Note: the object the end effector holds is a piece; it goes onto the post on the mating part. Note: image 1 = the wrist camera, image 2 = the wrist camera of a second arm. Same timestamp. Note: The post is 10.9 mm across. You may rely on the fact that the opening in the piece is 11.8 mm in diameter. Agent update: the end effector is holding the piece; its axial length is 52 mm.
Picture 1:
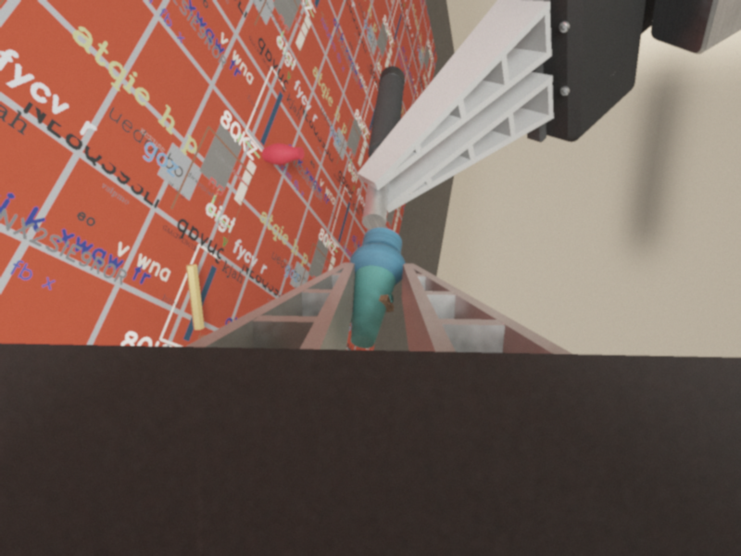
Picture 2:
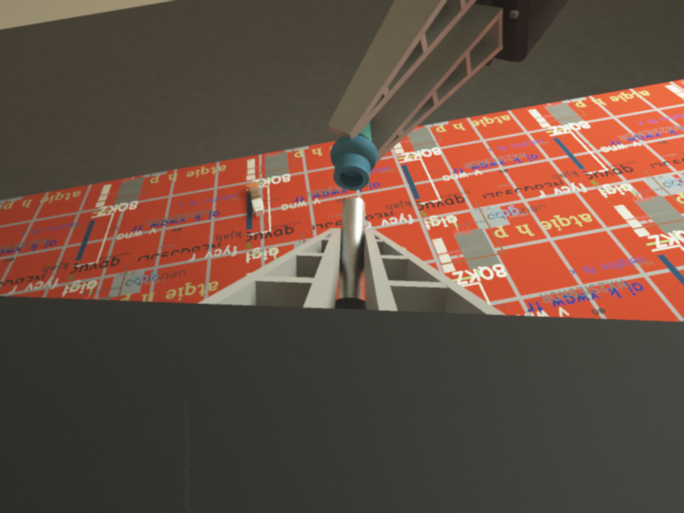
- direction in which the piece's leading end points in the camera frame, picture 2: [-0.11, 0.86, -0.50]
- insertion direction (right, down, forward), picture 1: [0.10, -0.80, 0.59]
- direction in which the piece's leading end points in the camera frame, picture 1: [0.16, -0.77, 0.62]
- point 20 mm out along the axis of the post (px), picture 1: (369, 255)
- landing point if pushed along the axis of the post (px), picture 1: (384, 222)
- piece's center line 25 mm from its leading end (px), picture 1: (373, 284)
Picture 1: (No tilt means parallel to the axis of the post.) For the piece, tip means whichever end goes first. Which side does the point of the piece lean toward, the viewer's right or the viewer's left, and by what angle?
The viewer's right, 4°
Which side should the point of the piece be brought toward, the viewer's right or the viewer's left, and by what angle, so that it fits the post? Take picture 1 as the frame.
The viewer's left, 4°
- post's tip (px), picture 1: (373, 222)
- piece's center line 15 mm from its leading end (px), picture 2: (353, 156)
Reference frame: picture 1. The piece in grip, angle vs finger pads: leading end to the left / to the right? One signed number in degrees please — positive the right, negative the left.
8
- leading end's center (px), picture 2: (351, 179)
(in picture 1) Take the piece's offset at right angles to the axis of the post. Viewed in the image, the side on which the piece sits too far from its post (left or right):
Right
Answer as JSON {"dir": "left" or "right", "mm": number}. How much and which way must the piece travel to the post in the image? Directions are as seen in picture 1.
{"dir": "left", "mm": 5}
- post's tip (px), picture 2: (353, 204)
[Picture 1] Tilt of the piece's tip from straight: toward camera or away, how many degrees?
Away, 2°
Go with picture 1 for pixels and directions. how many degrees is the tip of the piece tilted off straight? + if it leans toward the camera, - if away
-2°
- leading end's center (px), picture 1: (382, 241)
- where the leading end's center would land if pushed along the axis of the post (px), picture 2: (350, 198)
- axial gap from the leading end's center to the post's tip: 1.1 cm
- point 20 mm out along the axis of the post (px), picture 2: (354, 171)
